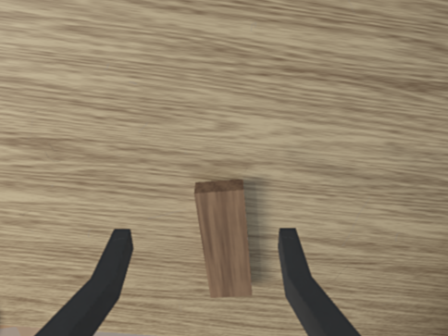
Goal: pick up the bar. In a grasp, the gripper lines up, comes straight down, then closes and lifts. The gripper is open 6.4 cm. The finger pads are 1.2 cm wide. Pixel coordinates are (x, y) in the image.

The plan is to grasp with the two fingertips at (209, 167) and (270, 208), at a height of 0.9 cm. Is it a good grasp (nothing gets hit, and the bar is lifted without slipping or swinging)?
No.
